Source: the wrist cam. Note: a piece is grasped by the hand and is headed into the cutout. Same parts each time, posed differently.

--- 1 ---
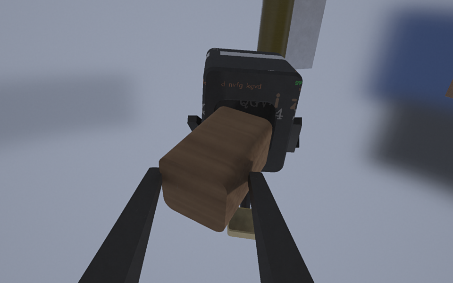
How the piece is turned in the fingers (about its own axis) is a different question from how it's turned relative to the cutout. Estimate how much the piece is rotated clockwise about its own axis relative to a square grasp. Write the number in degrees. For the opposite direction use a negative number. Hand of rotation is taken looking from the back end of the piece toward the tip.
-2.2

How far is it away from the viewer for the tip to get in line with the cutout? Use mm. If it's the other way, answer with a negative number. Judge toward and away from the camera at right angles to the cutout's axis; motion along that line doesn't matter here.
+0.6

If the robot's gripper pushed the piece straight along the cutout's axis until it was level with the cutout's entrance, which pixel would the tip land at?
(240, 129)

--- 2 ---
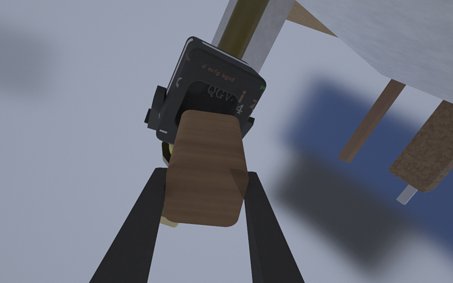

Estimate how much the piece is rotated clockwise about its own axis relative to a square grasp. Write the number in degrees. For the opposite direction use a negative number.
+5.1

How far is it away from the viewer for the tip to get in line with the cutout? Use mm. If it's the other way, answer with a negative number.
-4.6

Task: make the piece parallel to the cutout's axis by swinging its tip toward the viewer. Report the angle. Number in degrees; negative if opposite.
-0.2

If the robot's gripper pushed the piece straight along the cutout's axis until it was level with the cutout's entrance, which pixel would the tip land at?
(203, 118)

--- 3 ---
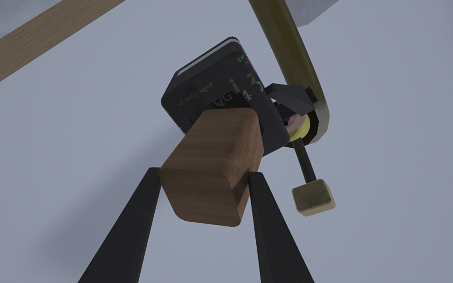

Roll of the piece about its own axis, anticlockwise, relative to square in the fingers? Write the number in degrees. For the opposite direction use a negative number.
+18.4

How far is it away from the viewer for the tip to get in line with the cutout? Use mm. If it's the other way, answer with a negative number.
-0.4

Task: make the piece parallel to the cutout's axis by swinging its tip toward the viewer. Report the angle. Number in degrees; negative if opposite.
-5.4

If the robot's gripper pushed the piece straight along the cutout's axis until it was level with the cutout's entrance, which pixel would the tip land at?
(232, 126)

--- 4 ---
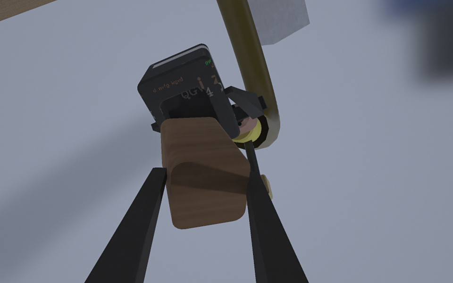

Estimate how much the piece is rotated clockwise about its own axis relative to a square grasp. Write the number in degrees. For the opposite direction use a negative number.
-0.9

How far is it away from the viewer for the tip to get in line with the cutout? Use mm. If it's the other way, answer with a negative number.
+1.2

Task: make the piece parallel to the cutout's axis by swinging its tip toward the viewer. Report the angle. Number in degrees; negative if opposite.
+4.8

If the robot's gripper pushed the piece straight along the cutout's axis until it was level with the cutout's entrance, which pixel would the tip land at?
(190, 114)

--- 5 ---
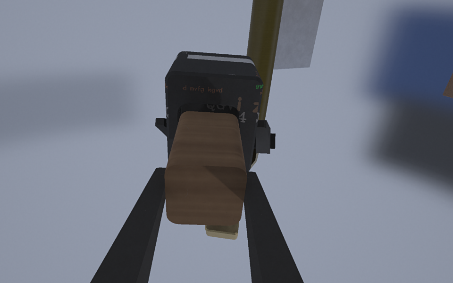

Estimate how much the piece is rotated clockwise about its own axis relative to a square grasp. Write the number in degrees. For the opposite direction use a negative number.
0.0

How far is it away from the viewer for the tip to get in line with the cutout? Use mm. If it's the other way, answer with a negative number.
0.0

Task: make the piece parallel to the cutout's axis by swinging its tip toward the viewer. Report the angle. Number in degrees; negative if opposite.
0.0

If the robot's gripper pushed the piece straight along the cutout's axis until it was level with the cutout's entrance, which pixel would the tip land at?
(208, 132)

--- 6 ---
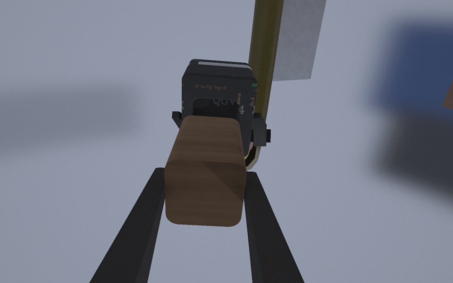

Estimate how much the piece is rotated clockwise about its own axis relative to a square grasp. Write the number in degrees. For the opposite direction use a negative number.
+0.1

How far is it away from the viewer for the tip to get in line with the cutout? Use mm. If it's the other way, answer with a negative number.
+9.0

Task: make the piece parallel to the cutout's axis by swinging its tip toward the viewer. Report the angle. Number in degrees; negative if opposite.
+2.5

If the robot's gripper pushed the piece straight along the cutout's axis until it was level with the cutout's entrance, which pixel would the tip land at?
(212, 112)

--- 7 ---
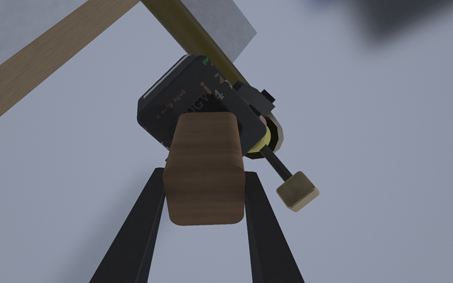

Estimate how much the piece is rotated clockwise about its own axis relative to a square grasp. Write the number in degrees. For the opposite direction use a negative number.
-5.2

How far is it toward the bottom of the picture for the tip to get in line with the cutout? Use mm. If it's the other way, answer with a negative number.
-2.5

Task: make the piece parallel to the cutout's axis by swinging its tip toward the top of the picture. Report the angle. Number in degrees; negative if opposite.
-11.9

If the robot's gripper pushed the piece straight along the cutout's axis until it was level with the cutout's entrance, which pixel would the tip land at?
(205, 133)

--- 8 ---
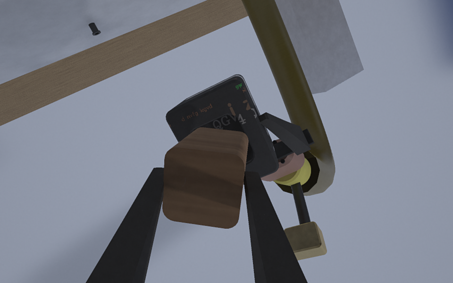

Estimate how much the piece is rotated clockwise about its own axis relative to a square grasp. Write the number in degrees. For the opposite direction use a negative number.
+1.6

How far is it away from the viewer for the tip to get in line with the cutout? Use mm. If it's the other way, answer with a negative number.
-0.3

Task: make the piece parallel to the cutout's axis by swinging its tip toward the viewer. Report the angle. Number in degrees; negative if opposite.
+5.0

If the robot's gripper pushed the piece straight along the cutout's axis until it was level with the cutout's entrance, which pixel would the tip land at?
(221, 147)
